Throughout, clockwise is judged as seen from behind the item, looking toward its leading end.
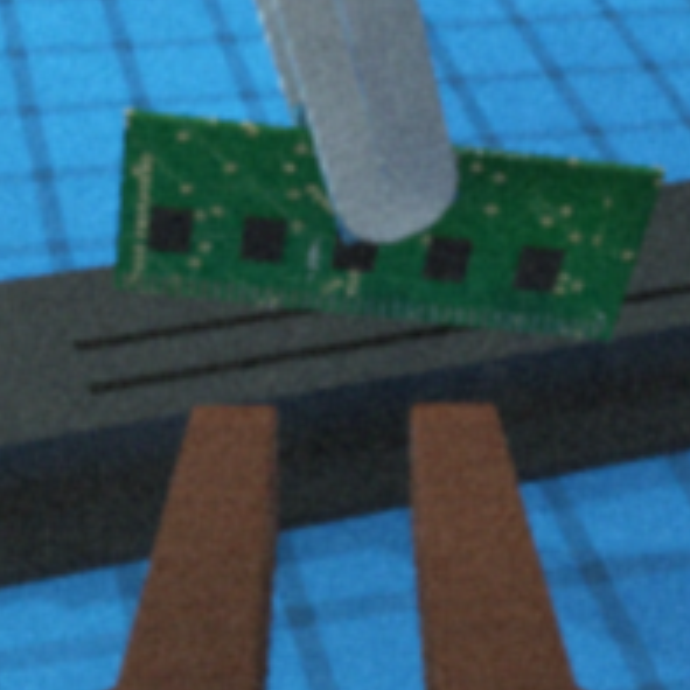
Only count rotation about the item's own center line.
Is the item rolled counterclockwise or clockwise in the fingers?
Clockwise

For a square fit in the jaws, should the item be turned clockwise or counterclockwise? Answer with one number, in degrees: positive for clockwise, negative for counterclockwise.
-19.7
